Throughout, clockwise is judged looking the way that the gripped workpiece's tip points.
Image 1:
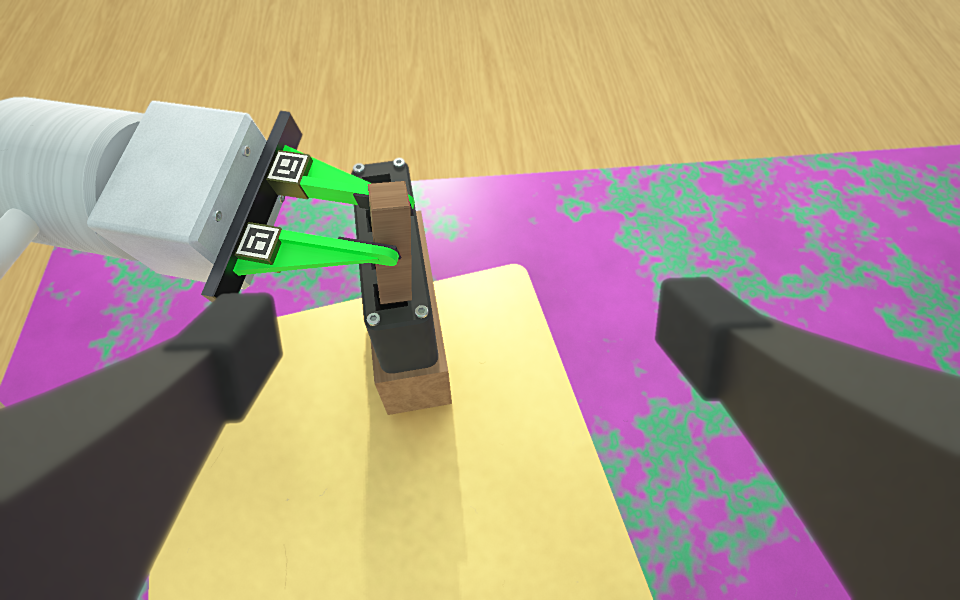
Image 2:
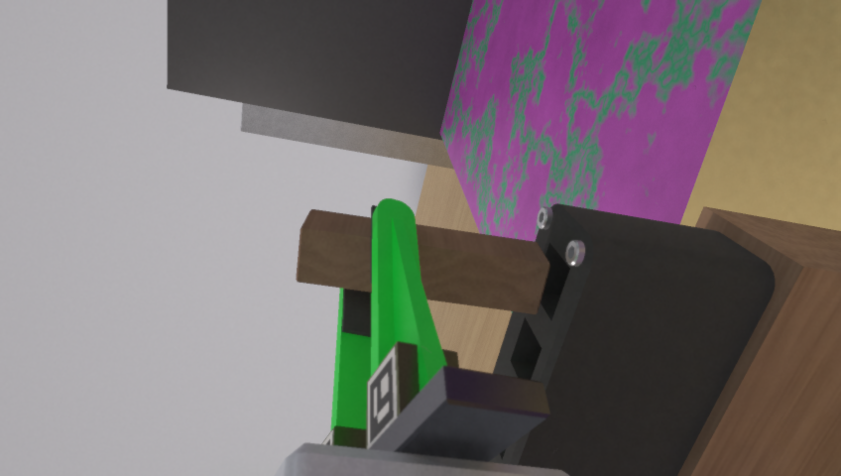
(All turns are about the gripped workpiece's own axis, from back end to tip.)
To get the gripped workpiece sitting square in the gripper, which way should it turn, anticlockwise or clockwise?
clockwise

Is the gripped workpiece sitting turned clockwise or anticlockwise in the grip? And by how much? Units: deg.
anticlockwise, 24°
